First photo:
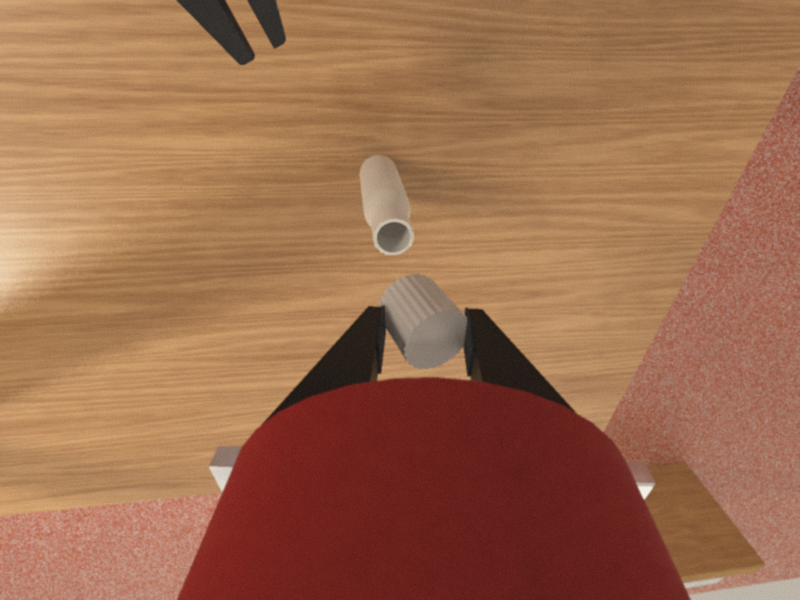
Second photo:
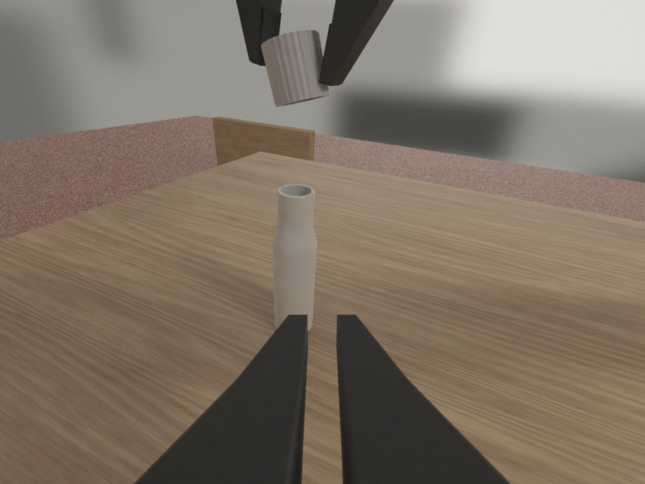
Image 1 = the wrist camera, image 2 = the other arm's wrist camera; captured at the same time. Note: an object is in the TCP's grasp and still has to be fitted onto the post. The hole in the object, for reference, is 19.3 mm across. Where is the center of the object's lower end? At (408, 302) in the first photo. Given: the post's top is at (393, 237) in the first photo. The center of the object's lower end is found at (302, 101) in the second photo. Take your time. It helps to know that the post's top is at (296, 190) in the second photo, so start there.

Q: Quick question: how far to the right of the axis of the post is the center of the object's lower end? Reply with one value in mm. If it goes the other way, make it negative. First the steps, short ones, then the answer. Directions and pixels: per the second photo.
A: Leading end at (302, 101), post at (296, 190)
Gap along the axis ≈ 40.0 mm
Pushed straight on, it lands at (300, 185)
Its miss has a component of 4.0 px right
Scale that way ≈ 1.98 px/mm
Offset = 4.0 / 1.98 = 2.0 mm
=> 2.0

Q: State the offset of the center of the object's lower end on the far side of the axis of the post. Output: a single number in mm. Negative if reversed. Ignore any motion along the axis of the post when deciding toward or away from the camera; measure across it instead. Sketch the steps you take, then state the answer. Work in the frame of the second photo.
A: The second photo: leading end at (302, 101), post at (296, 190)
The first photo: leading end at (408, 302), post at (393, 237)
Let g be the gap along the axis, d the offset away from the second photo's camera, and s the offset to the right in the second photo
s ≈ 2.0 mm
In the second photo it looks 39.9 mm out along the axis: 0.94 g + 0.35 d = 39.9
In the first photo it looks 25.0 mm out along the axis: 0.46 g + 0.86 d + 0.23 s = 25.0
Solving: g = 39.7 mm, d = 7.3 mm
=> 7.3

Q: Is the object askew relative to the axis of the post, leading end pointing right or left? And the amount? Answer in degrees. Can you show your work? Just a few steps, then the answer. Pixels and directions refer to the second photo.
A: Leading end at (302, 101)
20 mm back along its center line: (292, 50)
If it were straight, that would be at (304, 48)
The difference has a component of 12.0 px left
At about 2.38 px/mm, that's 12.0 / 2.38 = 5.0 mm
Its back end leans asin(5.0 / 20) = 14° that way, so its leading end points right
=> 14 deg right

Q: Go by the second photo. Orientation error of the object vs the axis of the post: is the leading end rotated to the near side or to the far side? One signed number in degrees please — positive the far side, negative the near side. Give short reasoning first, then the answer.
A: If it were straight, the object would be seen about 85° from end-on
It's seen about 92° from end-on
Its back end leans 92 - 85 = 7° to the far side, so its leading end points to the near side
=> -7

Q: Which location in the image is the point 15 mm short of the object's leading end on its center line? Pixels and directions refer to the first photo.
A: (426, 325)

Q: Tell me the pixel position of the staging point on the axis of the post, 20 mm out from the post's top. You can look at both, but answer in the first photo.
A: (398, 259)

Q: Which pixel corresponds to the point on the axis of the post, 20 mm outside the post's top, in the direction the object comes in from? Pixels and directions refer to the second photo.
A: (297, 149)

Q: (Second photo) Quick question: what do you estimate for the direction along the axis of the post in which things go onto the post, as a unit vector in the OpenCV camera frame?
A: [-0.06, 0.87, 0.50]

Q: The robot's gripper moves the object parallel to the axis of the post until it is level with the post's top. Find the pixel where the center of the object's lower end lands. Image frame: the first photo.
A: (396, 251)
